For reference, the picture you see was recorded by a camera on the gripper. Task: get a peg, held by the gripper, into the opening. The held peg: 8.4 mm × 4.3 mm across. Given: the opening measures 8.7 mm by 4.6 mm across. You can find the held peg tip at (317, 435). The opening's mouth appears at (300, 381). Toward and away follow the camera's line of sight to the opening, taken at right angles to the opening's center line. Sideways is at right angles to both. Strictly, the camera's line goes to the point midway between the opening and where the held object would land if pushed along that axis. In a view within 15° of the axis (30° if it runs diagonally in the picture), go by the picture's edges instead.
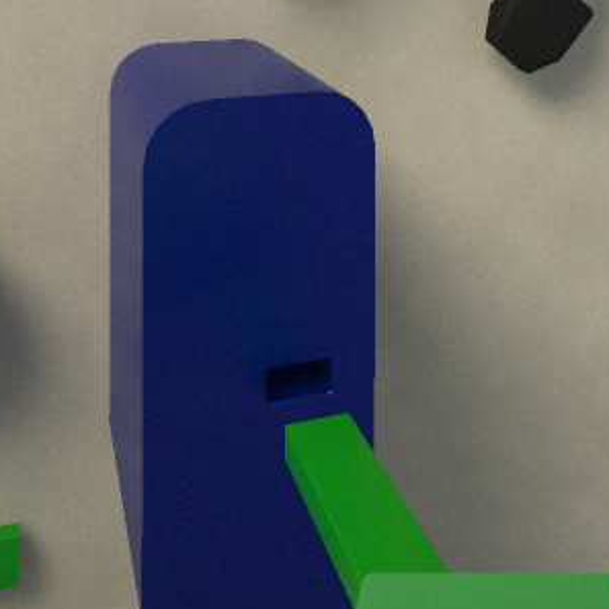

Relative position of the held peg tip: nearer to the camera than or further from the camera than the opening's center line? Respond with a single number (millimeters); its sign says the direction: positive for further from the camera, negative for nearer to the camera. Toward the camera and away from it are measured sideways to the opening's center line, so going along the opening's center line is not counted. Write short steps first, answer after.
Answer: Leading end at (317, 435), opening at (300, 381)
Gap along the axis ≈ 9.5 mm
Pushed straight in, it lands at (299, 403)
Its miss has a component of 17.7 px further from the camera
Scale that way ≈ 6.81 px/mm
Offset = 17.7 / 6.81 = 2.6 mm
So: 2.6
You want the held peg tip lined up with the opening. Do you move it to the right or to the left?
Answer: right
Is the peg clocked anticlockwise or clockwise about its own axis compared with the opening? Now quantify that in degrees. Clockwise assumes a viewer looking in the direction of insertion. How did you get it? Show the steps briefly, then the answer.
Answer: Across its leading end, its midline runs from (284, 442) to (349, 429)
Matched to the opening, that would run from (284, 442) to (349, 429)
So it's rolled about 0°
So: 0°
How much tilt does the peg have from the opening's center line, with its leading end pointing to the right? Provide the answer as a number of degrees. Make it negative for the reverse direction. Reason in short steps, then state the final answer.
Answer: Leading end at (317, 435)
20 mm back along its center line: (363, 520)
If it were straight, that would be at (363, 520)
The difference has a component of 0.0 px to the right
At about 9.85 px/mm, that's 0.0 / 9.85 = 0.0 mm
Its tail end leans asin(0.0 / 20) = 0° that way
So: 0
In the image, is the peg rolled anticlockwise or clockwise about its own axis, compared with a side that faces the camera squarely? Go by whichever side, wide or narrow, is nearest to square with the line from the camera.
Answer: clockwise
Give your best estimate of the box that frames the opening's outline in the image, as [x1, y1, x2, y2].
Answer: [267, 358, 331, 404]
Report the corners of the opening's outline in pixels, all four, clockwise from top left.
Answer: (268, 370), (331, 358), (331, 392), (267, 404)
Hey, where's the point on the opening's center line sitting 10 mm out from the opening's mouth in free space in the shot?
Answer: (318, 414)
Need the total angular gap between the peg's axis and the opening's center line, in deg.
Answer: 0°
